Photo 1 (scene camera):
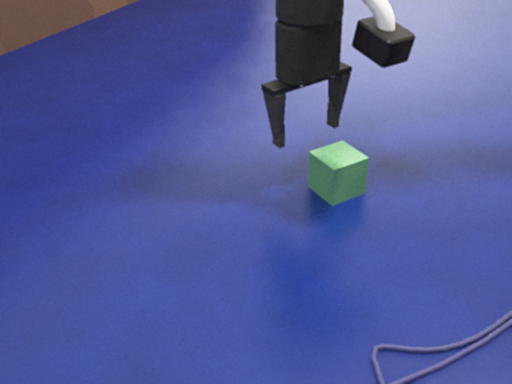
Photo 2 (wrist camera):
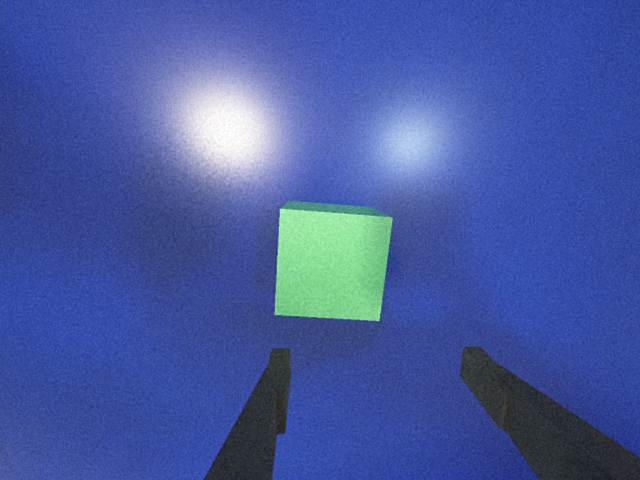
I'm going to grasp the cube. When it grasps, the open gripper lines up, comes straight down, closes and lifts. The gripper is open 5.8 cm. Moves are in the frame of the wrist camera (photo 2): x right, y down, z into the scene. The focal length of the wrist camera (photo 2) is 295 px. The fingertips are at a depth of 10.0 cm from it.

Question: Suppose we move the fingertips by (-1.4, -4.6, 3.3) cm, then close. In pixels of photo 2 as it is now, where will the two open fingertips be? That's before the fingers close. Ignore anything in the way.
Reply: (267, 230) and (396, 231)

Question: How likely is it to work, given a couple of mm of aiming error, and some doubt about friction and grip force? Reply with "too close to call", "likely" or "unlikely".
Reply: likely
